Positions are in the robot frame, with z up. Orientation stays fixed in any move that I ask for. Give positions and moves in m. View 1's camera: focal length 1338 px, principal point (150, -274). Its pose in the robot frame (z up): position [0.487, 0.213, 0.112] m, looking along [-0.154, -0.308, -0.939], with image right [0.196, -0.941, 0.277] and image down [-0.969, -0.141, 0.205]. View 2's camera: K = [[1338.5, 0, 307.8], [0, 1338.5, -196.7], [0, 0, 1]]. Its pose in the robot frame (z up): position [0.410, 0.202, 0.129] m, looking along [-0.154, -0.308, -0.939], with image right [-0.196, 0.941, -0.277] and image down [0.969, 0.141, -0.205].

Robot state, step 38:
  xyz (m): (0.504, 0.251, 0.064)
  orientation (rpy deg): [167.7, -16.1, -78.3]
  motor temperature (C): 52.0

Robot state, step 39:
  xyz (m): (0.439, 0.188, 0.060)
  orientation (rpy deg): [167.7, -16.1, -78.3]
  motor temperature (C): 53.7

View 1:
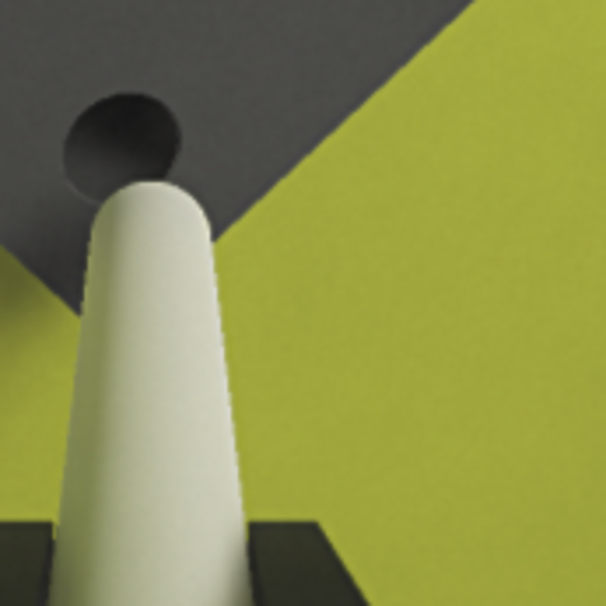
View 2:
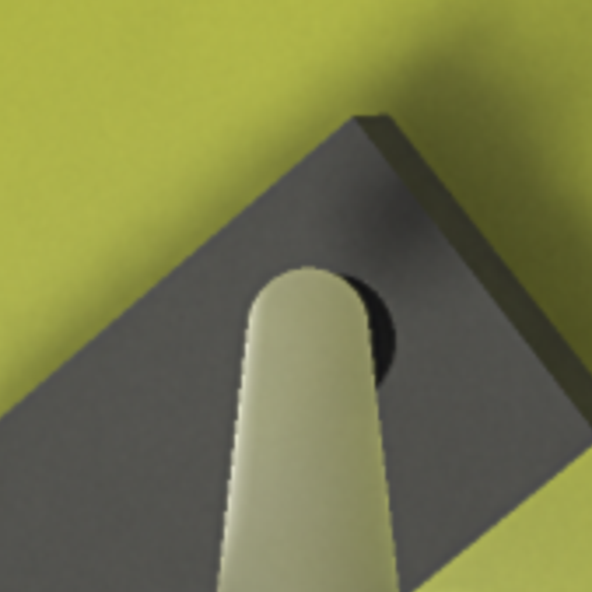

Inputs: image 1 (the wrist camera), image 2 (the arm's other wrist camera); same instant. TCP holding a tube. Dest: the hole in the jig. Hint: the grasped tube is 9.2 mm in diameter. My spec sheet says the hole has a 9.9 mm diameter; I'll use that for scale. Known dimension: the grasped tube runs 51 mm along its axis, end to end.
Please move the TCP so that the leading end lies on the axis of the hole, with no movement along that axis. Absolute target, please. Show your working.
Now at (0.439, 0.188, 0.060)
Move by (0.002, 0.000, 0.000)
x: 0.439 + 0.002 = 0.441
y: 0.188 + 0.000 = 0.188
z: 0.060 + 0.000 = 0.060
So: (0.441, 0.188, 0.060)
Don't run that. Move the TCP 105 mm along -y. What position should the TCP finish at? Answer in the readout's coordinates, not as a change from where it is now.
(0.439, 0.083, 0.060)
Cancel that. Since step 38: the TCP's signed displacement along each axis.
(-0.065, -0.063, -0.004)
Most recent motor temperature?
53.7 C
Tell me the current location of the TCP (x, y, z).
(0.439, 0.188, 0.060)
